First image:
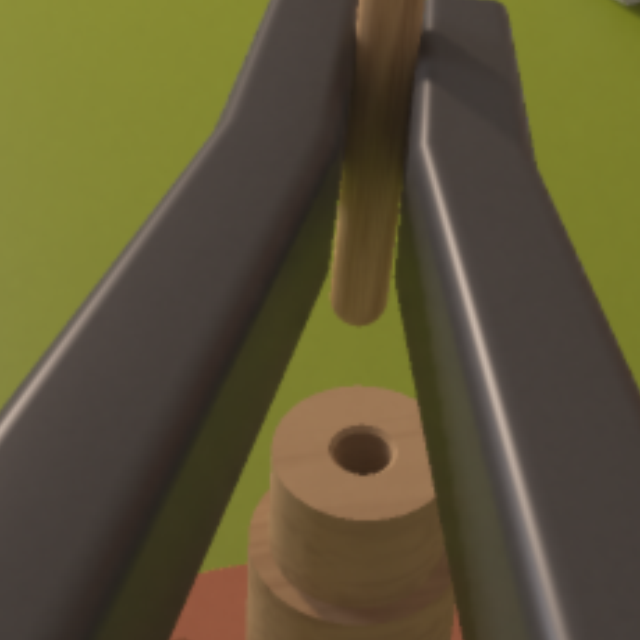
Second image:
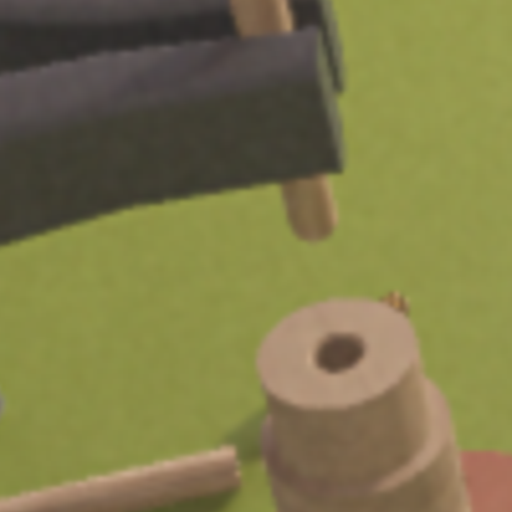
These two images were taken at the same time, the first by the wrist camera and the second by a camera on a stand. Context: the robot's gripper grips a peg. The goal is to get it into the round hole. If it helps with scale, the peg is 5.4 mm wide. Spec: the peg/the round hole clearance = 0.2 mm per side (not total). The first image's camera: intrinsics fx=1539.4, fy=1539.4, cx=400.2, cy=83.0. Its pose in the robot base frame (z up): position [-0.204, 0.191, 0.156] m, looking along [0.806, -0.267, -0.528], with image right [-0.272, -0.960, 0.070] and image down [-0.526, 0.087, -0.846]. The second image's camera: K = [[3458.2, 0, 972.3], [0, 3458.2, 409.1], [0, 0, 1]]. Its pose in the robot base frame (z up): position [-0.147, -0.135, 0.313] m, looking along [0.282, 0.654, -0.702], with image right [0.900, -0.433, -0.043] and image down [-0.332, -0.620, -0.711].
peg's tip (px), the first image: (356,318)
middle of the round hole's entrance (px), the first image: (363,449)
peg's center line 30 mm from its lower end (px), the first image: (387,44)
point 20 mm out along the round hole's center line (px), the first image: (375,292)
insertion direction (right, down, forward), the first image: [-0.07, 0.85, 0.53]
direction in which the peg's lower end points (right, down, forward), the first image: [-0.10, 0.84, 0.53]
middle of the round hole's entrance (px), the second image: (336,352)
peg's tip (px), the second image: (317,236)
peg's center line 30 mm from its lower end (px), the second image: (264,27)
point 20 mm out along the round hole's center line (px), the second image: (305,220)
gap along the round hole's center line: 16.2 mm
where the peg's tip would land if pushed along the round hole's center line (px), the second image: (342,342)
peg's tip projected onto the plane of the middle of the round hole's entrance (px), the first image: (347,444)

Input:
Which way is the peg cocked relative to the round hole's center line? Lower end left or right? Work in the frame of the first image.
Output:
left

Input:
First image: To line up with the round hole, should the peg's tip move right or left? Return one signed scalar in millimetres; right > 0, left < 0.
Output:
1.6

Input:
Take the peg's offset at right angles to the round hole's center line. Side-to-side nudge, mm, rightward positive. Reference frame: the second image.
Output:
-0.8 mm

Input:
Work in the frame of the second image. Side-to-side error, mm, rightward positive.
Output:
0.8 mm
